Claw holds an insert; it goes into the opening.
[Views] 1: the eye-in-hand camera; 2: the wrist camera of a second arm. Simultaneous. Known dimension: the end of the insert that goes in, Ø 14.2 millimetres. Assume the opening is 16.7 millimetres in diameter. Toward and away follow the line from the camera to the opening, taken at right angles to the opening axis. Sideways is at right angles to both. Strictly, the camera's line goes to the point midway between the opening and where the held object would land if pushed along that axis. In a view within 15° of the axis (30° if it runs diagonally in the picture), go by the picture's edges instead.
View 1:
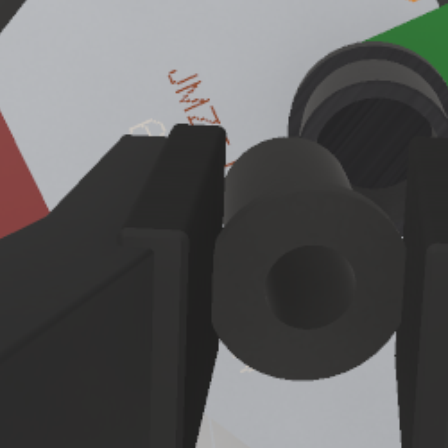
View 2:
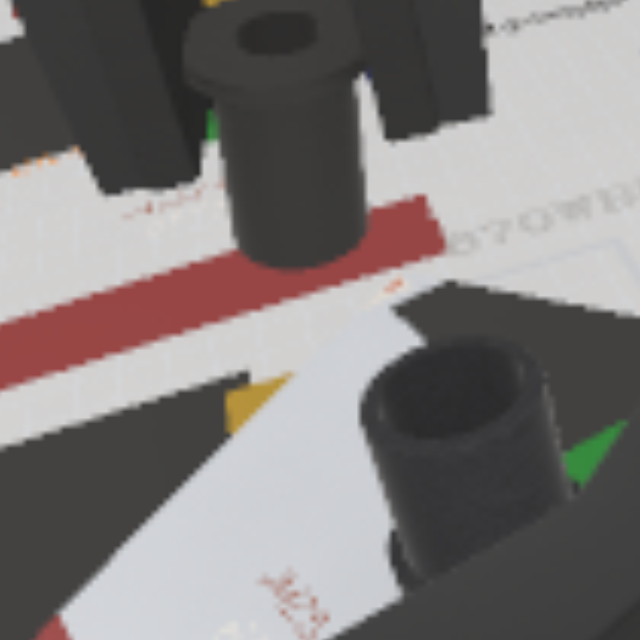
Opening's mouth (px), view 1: [377, 161]
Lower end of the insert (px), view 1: [285, 197]
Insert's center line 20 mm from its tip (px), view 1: [307, 275]
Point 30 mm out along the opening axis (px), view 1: [385, 222]
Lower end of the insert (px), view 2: [300, 226]
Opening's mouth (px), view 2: [450, 389]
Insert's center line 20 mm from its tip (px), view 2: [281, 56]
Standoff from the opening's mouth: 23 mm
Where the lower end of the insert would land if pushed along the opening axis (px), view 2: [355, 406]
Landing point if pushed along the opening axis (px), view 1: [294, 154]
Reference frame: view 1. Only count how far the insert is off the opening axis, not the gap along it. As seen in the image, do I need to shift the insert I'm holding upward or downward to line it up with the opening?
downward
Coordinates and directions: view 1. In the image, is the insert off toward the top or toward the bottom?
Top
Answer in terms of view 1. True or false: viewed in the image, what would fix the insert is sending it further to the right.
True
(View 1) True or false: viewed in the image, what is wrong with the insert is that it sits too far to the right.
False
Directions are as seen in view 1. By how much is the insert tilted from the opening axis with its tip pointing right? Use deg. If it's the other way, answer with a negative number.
-8.5
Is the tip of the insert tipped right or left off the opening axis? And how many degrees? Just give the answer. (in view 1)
Left, 8.5°
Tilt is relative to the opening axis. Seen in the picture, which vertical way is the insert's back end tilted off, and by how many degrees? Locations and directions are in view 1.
Down, 7.7°
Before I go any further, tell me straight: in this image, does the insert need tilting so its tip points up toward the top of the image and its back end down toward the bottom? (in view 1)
No
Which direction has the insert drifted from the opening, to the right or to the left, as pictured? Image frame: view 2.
It has drifted to the left.
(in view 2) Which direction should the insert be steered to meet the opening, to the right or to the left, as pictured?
It should be steered to the right.
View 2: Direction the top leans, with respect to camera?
Toward the camera.
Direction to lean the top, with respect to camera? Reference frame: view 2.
Away from the camera.
